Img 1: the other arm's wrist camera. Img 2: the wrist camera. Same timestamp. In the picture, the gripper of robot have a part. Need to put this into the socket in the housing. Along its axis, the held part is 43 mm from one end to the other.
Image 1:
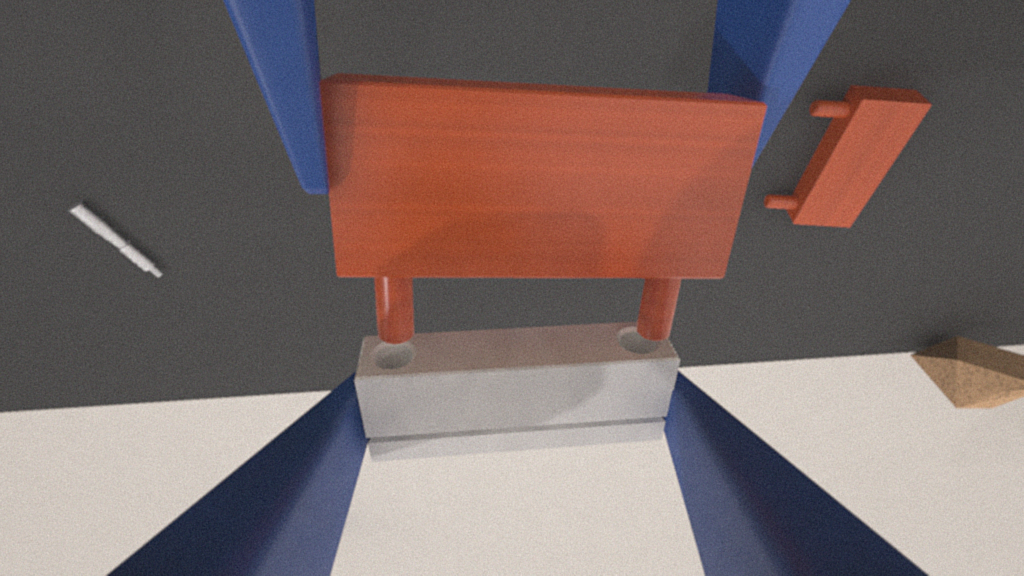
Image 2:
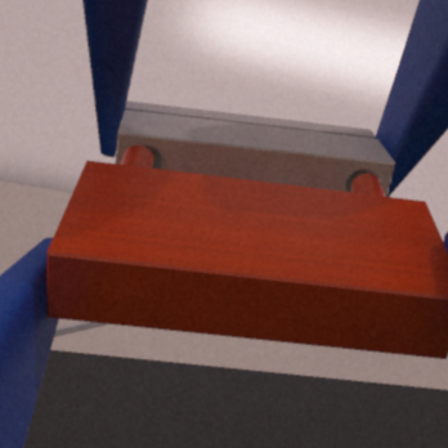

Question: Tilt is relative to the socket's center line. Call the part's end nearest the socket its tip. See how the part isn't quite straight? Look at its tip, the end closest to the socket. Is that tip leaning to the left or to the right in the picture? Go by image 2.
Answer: Right
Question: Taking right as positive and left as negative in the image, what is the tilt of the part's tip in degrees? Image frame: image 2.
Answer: 6°
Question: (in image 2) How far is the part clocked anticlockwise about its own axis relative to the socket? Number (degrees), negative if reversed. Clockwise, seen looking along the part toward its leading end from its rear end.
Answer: 1
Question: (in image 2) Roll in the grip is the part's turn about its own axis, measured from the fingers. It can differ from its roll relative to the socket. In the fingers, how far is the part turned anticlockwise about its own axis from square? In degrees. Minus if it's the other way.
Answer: -9
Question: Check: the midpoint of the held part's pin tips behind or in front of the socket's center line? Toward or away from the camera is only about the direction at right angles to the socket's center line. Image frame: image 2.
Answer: in front
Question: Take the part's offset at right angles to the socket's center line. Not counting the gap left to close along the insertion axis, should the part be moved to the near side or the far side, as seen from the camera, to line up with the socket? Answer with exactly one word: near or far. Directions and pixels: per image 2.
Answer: far
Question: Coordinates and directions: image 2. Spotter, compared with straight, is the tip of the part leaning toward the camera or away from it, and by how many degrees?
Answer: Toward the camera, 5°
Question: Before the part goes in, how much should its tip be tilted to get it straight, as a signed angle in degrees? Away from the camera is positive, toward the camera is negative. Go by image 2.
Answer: +5°
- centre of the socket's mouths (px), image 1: (518, 346)
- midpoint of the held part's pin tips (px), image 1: (528, 335)
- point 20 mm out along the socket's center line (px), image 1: (519, 256)
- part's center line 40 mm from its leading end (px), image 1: (546, 107)
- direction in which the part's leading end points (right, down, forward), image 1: [-0.06, 0.90, 0.44]
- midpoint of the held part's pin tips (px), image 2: (253, 171)
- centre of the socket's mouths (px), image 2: (256, 175)
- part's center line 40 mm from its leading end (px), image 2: (256, 297)
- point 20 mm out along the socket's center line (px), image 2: (265, 217)
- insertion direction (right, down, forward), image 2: [-0.09, -0.34, 0.94]
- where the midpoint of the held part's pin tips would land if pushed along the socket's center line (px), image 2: (251, 162)
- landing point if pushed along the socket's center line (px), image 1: (527, 356)
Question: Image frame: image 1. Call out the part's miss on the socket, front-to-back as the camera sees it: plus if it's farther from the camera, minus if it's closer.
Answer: -3 mm
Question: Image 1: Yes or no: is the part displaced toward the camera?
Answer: Yes
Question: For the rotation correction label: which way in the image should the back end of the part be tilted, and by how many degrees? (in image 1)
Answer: Left, 3°
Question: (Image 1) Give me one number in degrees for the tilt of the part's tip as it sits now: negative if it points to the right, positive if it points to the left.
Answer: +3°
